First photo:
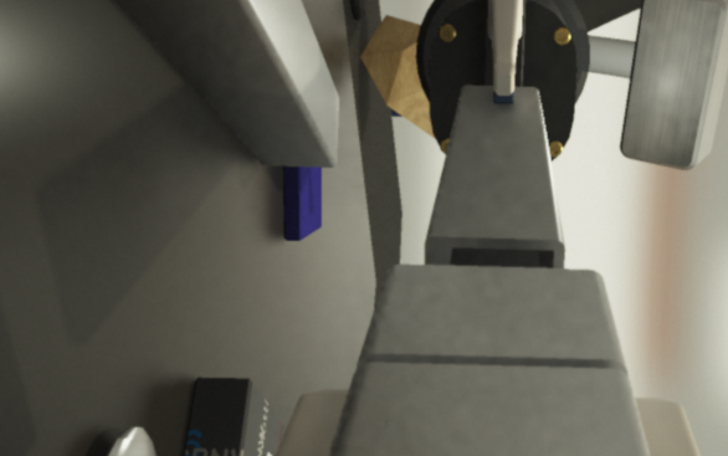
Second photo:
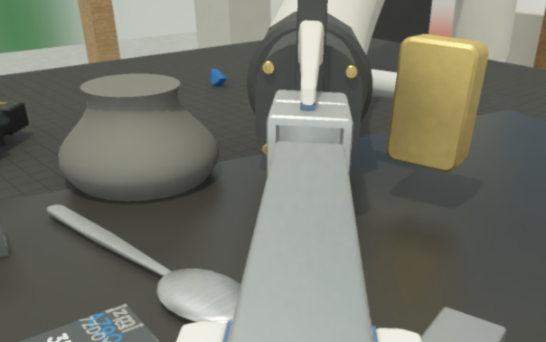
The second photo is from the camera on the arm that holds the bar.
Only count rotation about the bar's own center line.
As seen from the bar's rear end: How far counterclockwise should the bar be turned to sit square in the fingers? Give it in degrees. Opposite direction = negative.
0
